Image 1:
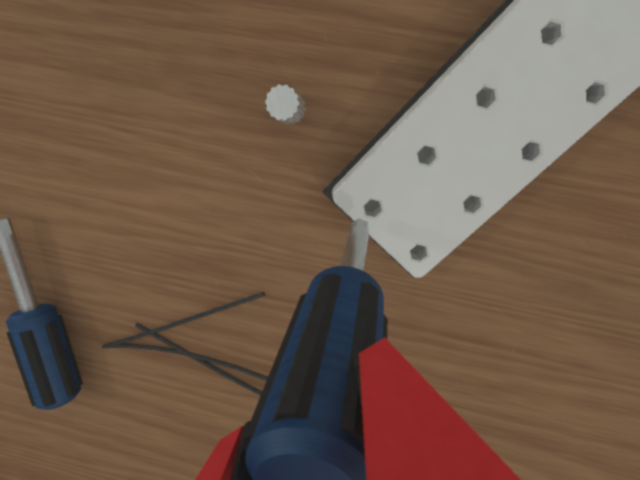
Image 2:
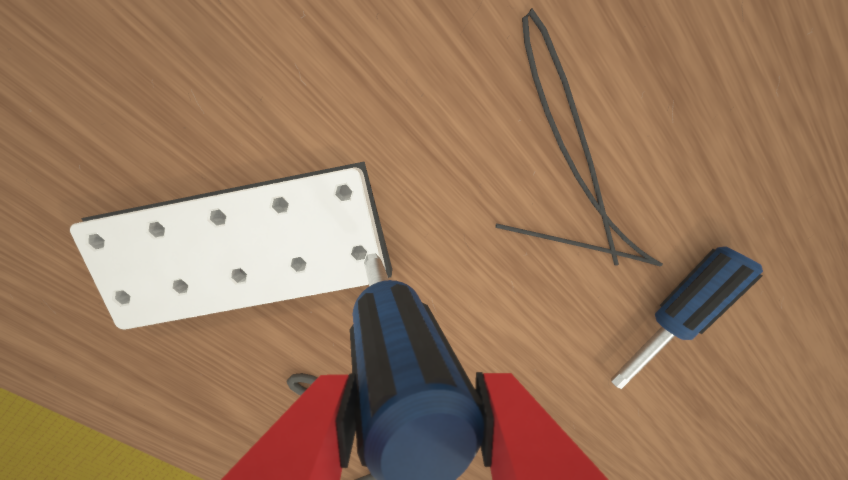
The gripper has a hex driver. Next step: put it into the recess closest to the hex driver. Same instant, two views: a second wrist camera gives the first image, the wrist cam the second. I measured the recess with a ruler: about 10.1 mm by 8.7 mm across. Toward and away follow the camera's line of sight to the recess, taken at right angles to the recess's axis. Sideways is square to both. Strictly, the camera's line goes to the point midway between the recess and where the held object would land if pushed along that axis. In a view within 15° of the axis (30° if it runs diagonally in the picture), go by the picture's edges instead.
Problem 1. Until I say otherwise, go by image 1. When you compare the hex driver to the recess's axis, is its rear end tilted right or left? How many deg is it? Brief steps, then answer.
Tip at (360, 226)
50 mm back along its center line: (349, 280)
If it were straight, that would be at (375, 266)
The difference has a component of 30.0 px left
At about 2.73 px/mm, that's 30.0 / 2.73 = 11.0 mm
Its rear end leans asin(11.0 / 50) = 13° that way, so its tip points right
Answer: 13 deg left
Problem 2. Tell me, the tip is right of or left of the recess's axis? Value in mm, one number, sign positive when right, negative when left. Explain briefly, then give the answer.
Tip at (360, 226), recess at (373, 208)
Gap along the axis ≈ 13.1 mm
Pushed straight in, it lands at (357, 219)
Its miss has a component of 18.7 px left
Scale that way ≈ 1.94 px/mm
Offset = 18.7 / 1.94 = 9.6 mm
Answer: -9.6
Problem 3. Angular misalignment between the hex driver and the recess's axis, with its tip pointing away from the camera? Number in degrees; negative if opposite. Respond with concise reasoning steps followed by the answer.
Tip at (360, 226)
50 mm back along its center line: (349, 280)
If it were straight, that would be at (375, 266)
The difference has a component of 3.3 px away from the camera
At about 2.5 px/mm, that's 3.3 / 2.5 = 1.3 mm
Its rear end leans asin(1.3 / 50) = 1° that way, so its tip points towards the camera
Answer: -1
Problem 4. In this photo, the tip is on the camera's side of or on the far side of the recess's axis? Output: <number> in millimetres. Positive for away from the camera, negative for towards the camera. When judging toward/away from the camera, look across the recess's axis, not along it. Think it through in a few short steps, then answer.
Image 1: tip at (360, 226), recess at (373, 208)
Image 2: tip at (372, 260), recess at (358, 253)
Let g be the gap along the axis, d the offset away from image 1's camera, and s the offset to the right in image 1
s ≈ -9.7 mm
In image 1 it looks 4.3 mm out along the axis: 0.28 g + 0.96 d + 0.08 s = 4.3
In image 2 it looks -0.2 mm out along the axis: 0.34 g - 0.87 d + 0.35 s = -0.2
Solving: g = 13.1 mm, d = 1.5 mm
Answer: 1.5
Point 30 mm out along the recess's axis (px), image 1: (382, 225)
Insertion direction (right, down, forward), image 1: [-0.01, -0.33, 0.94]
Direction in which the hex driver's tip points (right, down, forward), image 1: [0.17, -0.44, 0.88]
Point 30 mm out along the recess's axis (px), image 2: (348, 271)
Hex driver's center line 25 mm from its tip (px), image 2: (377, 276)
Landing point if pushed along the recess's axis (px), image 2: (375, 253)
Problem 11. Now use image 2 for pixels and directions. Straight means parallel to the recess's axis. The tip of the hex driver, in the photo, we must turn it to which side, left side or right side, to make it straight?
right
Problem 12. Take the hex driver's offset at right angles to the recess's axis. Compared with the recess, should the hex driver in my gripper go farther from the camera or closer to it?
It should go farther from the camera.
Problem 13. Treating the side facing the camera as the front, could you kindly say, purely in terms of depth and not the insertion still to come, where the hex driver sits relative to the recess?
In front of it
